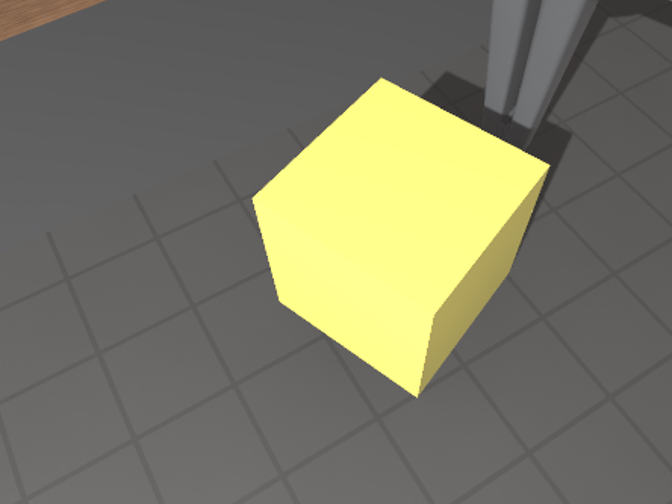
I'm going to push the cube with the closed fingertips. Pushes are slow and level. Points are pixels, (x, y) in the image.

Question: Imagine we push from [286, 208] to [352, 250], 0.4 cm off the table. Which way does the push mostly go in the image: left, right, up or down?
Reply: right

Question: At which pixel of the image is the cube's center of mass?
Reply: [399, 241]

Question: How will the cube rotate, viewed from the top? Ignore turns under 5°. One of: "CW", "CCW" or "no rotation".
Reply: no rotation
